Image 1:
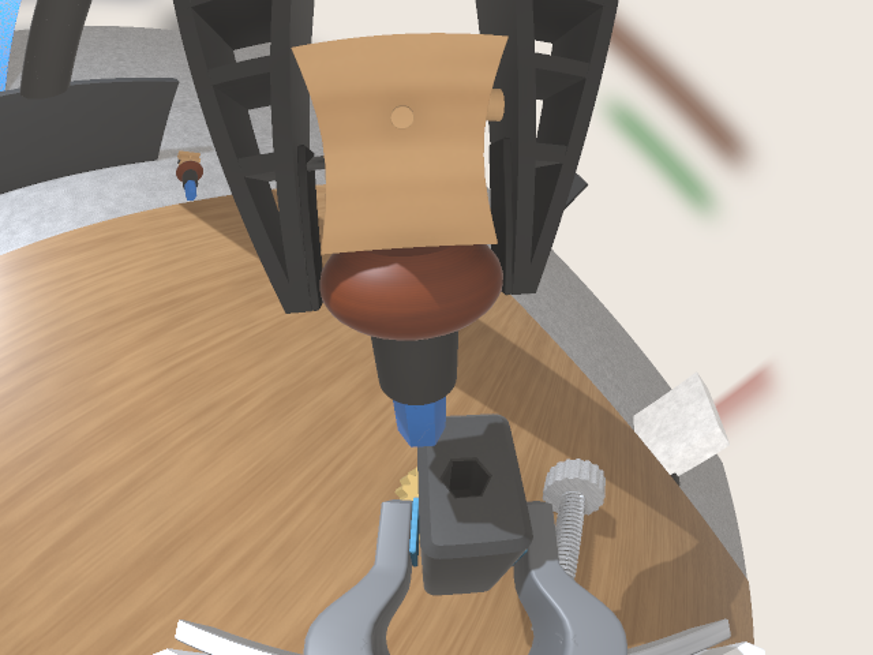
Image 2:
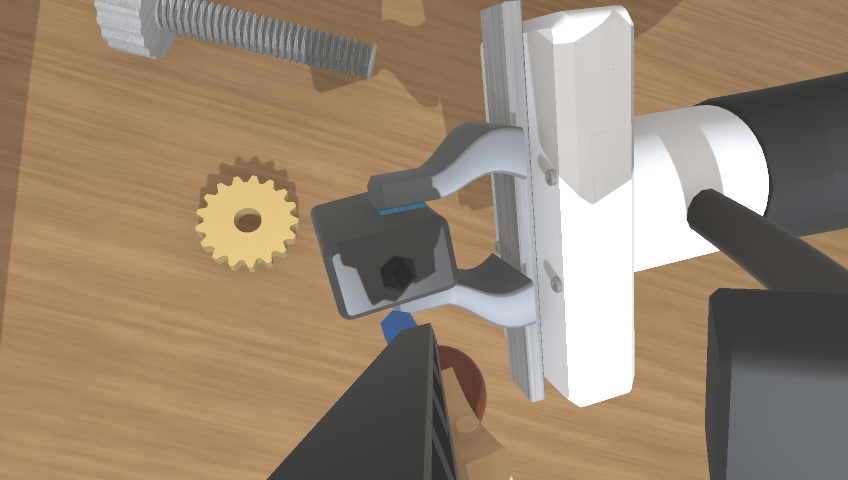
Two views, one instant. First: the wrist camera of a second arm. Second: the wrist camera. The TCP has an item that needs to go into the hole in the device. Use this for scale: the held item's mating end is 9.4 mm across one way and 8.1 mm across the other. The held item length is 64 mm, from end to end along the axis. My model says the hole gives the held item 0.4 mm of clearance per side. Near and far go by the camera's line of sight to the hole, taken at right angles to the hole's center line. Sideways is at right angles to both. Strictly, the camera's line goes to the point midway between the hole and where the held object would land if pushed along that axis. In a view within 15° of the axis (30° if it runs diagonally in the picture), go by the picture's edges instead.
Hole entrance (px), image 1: (466, 477)
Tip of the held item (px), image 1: (421, 430)
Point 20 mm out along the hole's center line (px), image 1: (475, 423)
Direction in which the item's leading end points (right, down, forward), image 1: [0.01, 0.77, 0.64]
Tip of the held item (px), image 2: (396, 324)
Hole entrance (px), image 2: (398, 273)
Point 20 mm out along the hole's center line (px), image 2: (416, 300)
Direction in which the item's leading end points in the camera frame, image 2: [-0.29, -0.29, 0.91]
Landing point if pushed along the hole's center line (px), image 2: (388, 308)
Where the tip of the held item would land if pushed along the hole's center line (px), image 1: (422, 458)
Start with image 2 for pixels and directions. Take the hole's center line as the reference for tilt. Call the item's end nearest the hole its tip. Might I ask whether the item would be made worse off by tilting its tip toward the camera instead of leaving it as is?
Yes
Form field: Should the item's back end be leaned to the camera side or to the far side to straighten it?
The back end should be leaned 2° to the camera side.
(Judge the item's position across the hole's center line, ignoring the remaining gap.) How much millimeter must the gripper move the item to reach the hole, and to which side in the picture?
8 mm to the right
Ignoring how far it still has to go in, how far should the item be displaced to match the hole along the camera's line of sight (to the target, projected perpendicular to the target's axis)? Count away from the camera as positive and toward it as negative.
-7 mm
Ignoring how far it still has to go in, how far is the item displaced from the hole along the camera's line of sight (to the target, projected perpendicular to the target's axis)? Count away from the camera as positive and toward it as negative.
+7 mm
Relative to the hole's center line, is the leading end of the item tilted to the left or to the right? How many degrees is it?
0 deg
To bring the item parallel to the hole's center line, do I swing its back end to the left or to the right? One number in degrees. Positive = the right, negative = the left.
0
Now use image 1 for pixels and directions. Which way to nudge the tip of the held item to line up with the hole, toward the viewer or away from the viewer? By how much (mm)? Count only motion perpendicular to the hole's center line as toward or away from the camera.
4 mm toward
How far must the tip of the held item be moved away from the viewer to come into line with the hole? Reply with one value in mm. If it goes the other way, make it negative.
-4
